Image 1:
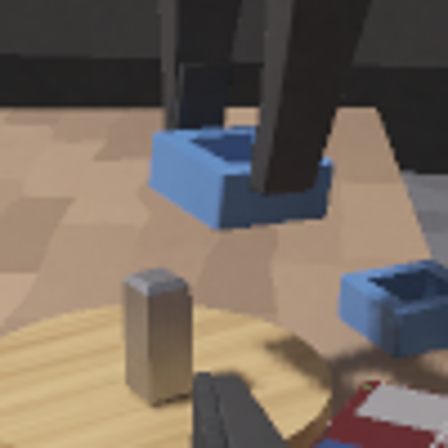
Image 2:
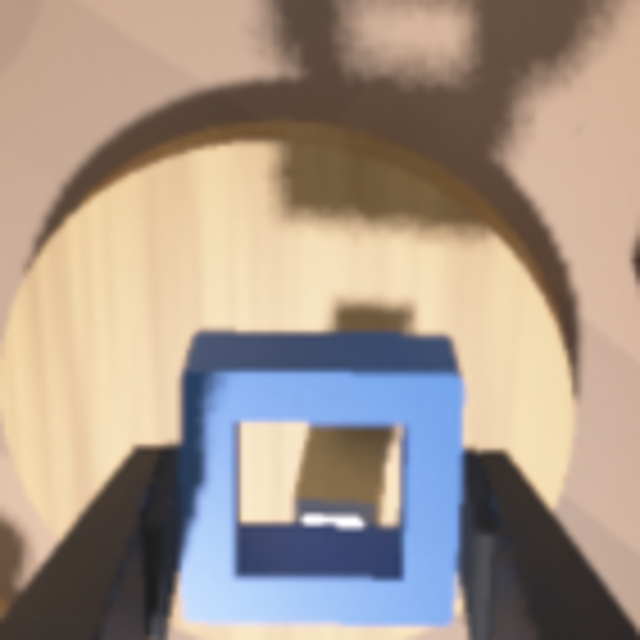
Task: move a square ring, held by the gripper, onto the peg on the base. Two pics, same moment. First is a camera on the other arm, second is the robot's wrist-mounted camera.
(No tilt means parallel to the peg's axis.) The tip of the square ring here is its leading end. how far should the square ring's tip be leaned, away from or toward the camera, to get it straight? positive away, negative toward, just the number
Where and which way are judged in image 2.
-5.5°
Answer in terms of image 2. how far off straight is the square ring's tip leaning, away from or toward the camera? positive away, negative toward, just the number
+5.5°
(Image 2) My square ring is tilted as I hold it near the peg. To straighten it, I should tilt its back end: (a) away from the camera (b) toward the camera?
a
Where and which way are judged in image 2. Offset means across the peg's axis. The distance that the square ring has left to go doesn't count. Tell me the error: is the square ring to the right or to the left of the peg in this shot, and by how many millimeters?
To the left, 3.5 millimeters
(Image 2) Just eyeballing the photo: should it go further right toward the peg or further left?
It should go further right.
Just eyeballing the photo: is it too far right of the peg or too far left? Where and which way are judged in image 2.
It's too far left.
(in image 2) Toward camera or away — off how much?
20.9 mm toward the camera.
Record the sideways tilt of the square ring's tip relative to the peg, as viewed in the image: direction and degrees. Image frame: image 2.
Left, 4.5°
